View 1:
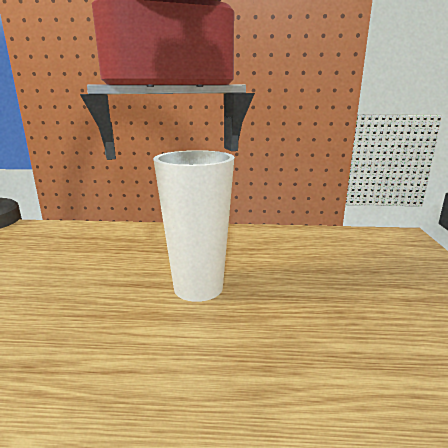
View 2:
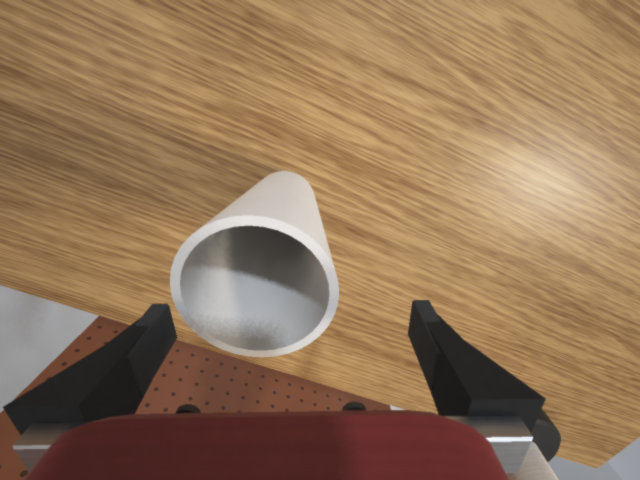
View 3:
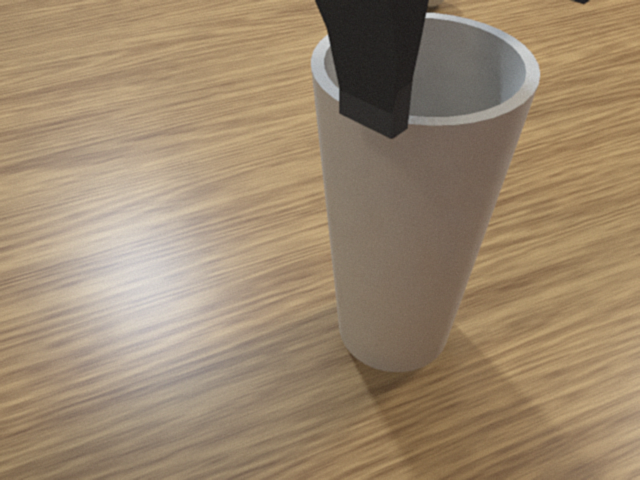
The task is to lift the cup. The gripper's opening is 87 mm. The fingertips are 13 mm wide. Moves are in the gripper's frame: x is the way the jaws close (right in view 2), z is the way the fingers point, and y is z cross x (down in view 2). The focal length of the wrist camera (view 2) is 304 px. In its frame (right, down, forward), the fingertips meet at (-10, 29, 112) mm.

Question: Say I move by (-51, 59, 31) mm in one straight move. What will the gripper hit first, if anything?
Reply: Nothing

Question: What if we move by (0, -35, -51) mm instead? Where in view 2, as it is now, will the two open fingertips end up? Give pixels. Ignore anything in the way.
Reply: (0, 350) and (517, 343)

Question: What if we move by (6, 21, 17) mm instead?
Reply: (213, 332) and (407, 330)
